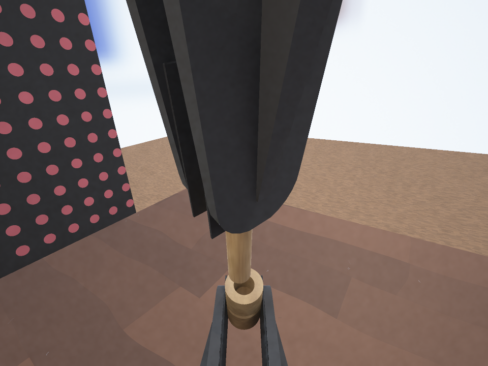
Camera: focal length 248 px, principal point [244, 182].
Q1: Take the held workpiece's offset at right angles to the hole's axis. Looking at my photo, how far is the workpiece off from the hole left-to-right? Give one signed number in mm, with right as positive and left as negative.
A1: -1.4 mm

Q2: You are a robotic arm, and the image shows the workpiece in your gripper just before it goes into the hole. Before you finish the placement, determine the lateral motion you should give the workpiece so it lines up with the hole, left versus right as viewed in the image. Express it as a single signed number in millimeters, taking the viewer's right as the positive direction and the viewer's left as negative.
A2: +1.4 mm

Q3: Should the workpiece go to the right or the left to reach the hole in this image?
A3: The right

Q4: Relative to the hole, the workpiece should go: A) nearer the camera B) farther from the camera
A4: B

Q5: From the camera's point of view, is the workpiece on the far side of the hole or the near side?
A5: The near side
